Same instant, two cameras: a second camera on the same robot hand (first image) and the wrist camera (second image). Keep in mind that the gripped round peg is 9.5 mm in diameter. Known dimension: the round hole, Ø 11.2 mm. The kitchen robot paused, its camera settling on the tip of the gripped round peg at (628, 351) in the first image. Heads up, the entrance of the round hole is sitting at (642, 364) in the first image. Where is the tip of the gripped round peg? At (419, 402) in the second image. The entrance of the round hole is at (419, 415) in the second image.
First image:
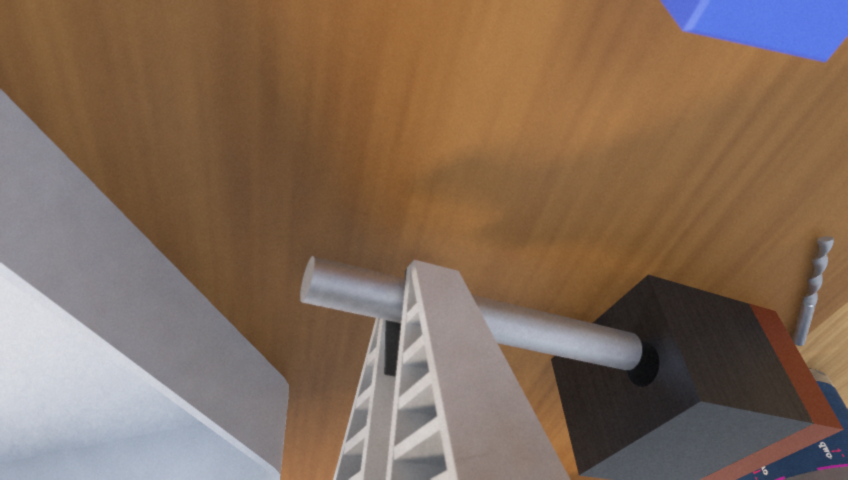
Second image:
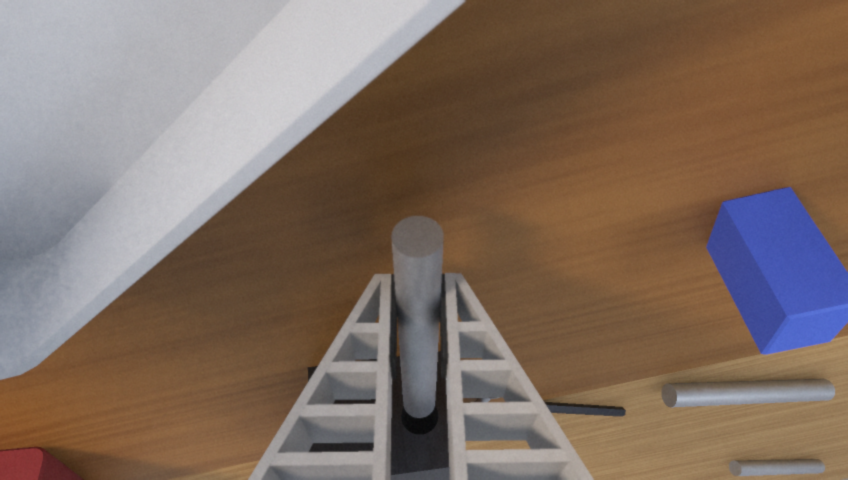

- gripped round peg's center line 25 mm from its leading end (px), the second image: (418, 367)
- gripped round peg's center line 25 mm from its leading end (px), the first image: (546, 332)
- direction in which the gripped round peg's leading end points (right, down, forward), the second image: [0.00, 0.59, 0.81]
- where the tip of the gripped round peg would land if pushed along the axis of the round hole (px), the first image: (639, 353)
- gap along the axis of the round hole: 4 mm
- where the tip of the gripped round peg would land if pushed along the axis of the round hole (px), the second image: (419, 406)

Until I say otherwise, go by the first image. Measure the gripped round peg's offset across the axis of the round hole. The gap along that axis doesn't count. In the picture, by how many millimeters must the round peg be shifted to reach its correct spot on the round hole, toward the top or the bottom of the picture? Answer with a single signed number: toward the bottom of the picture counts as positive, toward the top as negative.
+2 mm

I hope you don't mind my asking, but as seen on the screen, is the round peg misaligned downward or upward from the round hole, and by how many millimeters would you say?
Upward, 2 mm
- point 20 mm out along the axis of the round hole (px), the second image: (419, 390)

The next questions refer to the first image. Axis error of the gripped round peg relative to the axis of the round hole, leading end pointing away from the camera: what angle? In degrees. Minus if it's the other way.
0.0
